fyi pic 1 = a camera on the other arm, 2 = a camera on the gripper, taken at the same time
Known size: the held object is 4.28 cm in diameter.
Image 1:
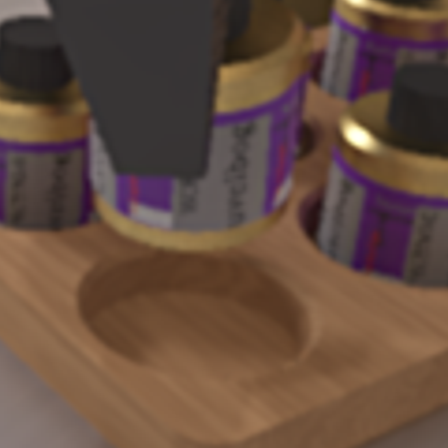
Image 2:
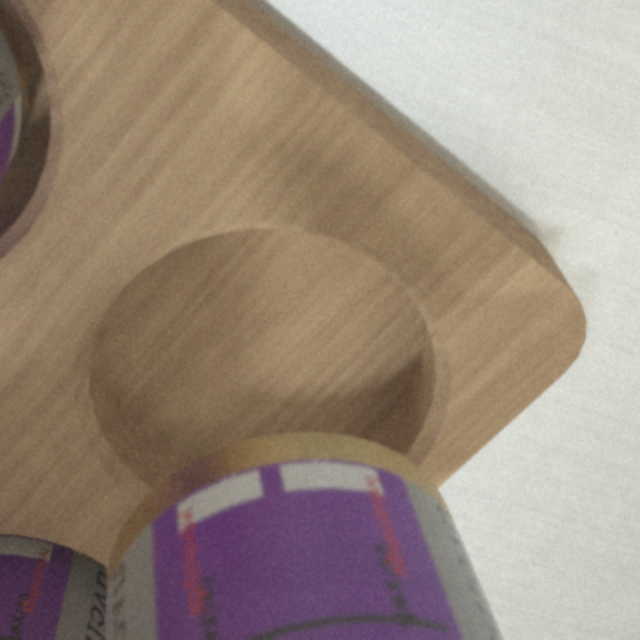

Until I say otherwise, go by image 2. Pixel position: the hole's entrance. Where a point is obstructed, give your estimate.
(263, 392)
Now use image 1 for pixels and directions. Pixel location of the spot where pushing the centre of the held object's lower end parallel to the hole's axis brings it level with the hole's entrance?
(177, 305)
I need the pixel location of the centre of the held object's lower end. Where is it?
(190, 198)
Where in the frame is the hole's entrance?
(198, 305)
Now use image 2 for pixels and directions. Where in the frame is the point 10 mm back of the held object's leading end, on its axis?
(295, 624)
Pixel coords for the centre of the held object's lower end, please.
(281, 557)
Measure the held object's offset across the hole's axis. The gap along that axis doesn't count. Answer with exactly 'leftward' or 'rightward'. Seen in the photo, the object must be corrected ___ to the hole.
leftward
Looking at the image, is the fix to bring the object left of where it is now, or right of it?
The fix is to bring it left.
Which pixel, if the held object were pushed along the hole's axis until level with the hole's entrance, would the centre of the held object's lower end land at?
(275, 417)
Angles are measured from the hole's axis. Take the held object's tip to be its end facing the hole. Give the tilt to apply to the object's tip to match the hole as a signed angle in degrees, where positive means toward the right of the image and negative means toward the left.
+7°
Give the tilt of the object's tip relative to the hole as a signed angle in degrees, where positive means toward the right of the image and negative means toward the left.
-7°
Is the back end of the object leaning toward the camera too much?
No
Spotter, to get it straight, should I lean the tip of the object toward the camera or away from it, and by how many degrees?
Away from the camera, 3°
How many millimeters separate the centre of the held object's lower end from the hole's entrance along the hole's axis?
28 mm
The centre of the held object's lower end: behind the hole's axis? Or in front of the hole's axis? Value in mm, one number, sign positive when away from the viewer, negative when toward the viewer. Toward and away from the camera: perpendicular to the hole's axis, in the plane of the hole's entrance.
5
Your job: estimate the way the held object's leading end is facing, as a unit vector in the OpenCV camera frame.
[-0.16, -0.45, 0.88]
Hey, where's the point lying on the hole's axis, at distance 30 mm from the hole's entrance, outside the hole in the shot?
(267, 538)
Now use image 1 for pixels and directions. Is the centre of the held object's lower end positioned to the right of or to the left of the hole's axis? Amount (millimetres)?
5 mm left
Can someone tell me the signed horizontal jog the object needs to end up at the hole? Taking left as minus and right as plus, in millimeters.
+5 mm
